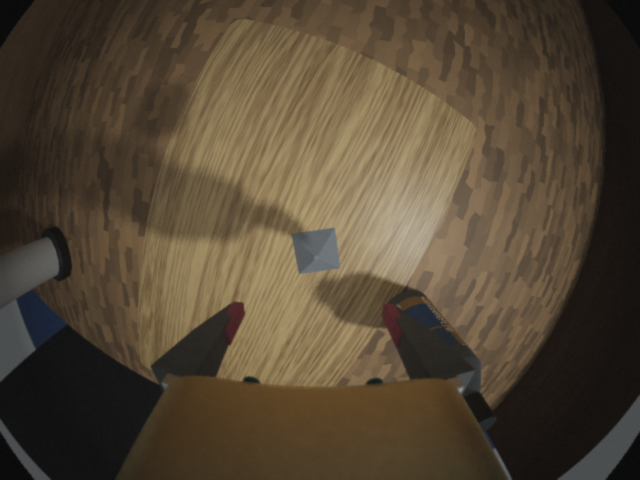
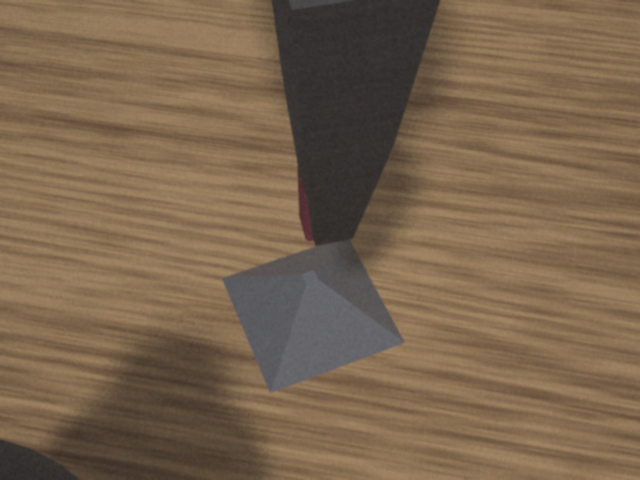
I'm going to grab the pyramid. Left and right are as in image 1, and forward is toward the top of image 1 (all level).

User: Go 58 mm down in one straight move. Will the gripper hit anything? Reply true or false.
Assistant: false
